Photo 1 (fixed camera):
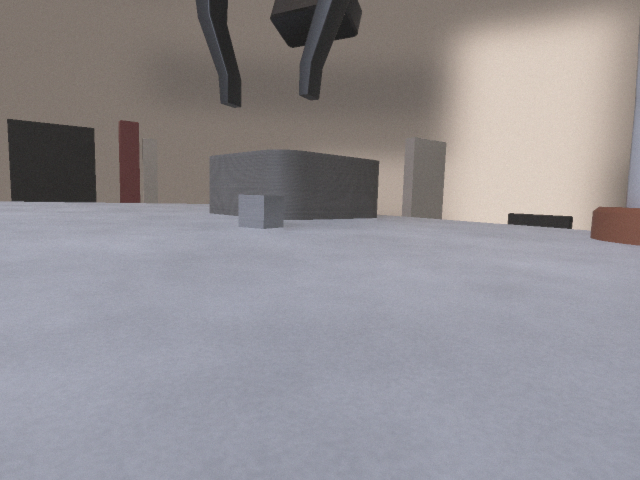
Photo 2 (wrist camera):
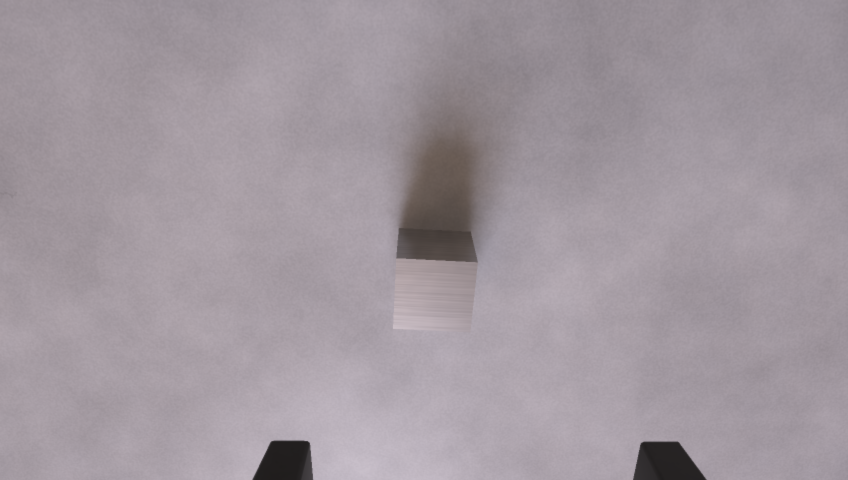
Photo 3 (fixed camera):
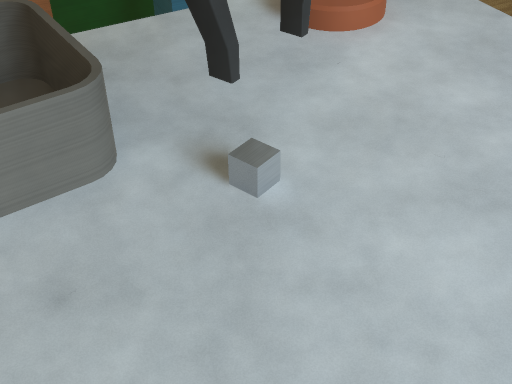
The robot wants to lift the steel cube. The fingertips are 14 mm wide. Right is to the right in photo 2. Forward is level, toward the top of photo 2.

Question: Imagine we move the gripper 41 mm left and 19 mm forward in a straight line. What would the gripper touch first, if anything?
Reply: Nothing
